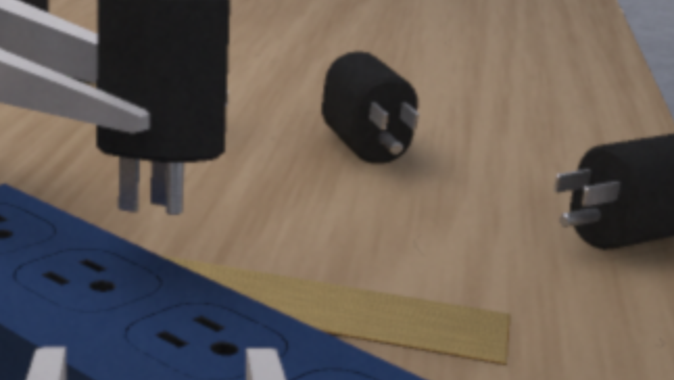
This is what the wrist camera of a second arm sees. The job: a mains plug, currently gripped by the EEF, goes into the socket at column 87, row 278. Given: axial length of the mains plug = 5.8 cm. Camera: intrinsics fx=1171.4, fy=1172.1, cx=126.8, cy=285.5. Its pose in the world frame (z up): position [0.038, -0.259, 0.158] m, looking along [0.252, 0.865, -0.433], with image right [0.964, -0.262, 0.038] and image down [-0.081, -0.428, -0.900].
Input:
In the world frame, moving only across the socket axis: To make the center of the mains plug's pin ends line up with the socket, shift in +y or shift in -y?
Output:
-y

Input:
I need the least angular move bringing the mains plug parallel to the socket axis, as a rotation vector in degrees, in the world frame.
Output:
[11, -2, 0]

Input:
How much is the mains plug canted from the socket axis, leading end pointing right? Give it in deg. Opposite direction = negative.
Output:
1

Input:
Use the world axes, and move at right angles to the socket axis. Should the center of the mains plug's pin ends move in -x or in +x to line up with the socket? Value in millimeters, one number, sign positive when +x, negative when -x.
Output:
-22.7

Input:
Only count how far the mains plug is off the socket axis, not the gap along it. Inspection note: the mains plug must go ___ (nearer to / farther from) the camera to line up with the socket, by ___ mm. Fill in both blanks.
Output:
Nearer to, 18.9 mm

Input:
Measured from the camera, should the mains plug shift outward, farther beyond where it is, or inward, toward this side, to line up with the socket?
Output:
Inward

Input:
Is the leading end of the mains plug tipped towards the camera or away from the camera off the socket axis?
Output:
towards

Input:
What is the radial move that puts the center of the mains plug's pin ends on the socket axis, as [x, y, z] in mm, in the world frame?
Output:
[-22.7, -13.2, 0.0]

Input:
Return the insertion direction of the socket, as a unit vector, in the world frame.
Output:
[0.00, 0.00, -1.00]

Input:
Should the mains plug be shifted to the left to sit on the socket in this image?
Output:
Yes

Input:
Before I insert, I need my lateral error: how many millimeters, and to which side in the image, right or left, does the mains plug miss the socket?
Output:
18.2 mm, right
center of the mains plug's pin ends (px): (158, 210)
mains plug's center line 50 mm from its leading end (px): (162, 22)
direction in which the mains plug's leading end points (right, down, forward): [-0.02, 0.97, 0.24]
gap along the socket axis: 12.1 mm
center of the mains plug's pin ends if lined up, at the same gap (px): (88, 235)
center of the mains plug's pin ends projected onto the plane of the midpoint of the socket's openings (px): (156, 251)
